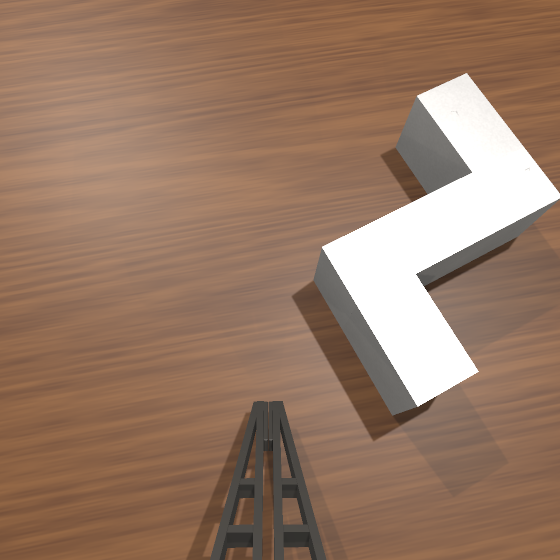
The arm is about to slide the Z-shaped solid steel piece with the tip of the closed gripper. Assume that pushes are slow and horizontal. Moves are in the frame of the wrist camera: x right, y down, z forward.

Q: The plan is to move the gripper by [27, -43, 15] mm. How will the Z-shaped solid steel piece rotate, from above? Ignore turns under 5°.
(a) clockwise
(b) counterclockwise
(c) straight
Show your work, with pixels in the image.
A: The push goes from [268, 406] to [352, 260].
In the image, it goes mostly up.
The center of mass is at [430, 241]. Projected to the push's height, it's at [424, 249].
The push's line passes left of the center of mass.
Pushing up, left of the center of mass, turns it clockwise.
Answer: a

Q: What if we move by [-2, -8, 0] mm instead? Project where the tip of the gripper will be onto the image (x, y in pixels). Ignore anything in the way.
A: [260, 379]
